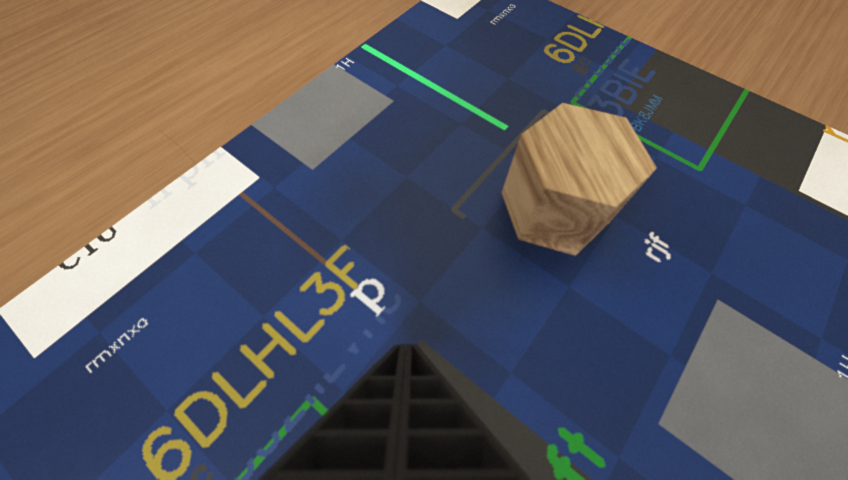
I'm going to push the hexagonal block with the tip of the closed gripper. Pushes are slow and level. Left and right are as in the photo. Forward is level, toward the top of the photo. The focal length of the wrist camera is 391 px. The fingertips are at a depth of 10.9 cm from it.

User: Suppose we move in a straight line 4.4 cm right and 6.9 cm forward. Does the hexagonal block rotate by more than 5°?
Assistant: Yes
